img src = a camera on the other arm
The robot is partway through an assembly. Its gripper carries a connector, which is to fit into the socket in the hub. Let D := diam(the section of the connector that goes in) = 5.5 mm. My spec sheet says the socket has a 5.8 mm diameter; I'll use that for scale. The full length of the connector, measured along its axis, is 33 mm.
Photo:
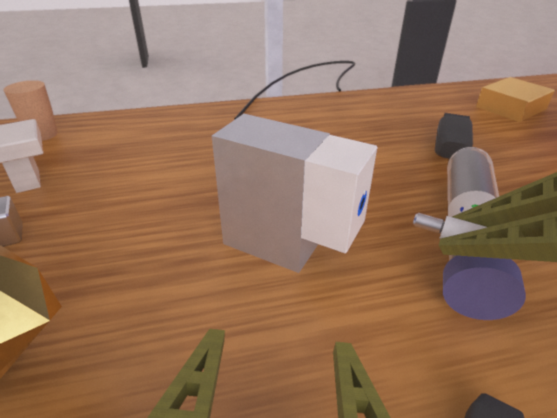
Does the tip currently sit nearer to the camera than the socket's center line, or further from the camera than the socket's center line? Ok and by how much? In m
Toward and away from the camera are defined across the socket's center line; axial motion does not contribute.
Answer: Can't tell exactly from this view: somewhere between 0.0040 m nearer and 0.0060 m further. A closer look or another angle would help.
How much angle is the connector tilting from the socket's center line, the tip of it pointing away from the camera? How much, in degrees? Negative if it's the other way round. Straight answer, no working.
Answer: 0
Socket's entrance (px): [362, 203]
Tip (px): [414, 218]
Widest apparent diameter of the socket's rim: 14 px
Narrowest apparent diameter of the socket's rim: 3 px
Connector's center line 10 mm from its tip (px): [440, 226]
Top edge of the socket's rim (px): [364, 196]
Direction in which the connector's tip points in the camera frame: [-0.88, -0.28, 0.38]
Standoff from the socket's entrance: 0.0216 m
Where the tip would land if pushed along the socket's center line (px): [362, 203]
